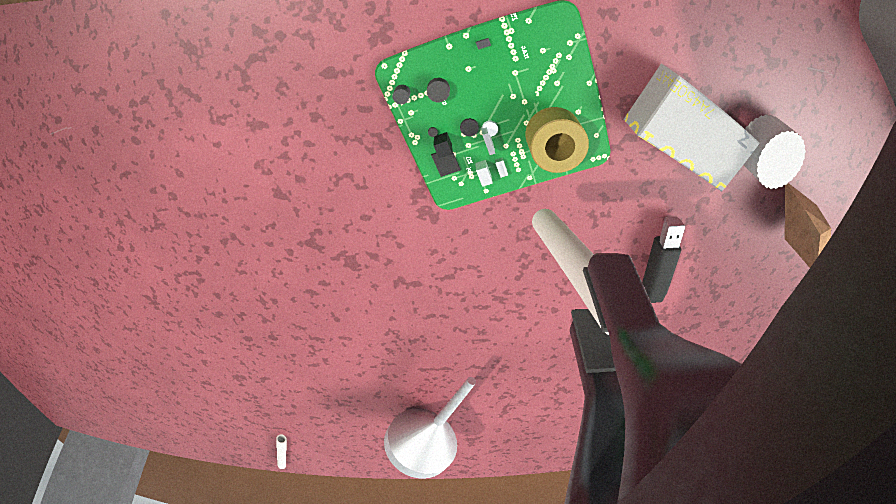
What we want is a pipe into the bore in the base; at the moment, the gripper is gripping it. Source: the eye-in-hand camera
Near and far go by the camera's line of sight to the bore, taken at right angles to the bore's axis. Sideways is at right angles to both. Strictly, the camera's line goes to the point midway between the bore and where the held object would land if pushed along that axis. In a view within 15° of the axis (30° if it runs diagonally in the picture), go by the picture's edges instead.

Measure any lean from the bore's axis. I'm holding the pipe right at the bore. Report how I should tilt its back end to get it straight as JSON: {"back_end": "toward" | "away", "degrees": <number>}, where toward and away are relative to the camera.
{"back_end": "away", "degrees": 18.0}
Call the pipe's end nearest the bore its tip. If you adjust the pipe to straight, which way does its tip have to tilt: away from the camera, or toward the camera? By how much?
Toward the camera, 18.0 degrees
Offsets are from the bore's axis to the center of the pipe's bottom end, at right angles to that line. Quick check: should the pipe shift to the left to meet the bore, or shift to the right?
It should shift to the right.
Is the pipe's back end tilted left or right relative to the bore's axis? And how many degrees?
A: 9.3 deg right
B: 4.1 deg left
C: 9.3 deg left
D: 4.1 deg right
A
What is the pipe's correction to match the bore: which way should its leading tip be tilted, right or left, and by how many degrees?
Right, 9.3 degrees
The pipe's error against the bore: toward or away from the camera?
Away
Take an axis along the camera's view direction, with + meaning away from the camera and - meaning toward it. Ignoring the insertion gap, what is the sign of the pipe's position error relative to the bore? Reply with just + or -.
+
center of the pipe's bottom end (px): [544, 221]
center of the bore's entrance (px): [560, 147]
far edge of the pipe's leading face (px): [549, 232]
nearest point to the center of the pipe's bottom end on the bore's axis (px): [574, 177]
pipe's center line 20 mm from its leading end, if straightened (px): [556, 263]
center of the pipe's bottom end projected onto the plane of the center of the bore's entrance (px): [534, 187]
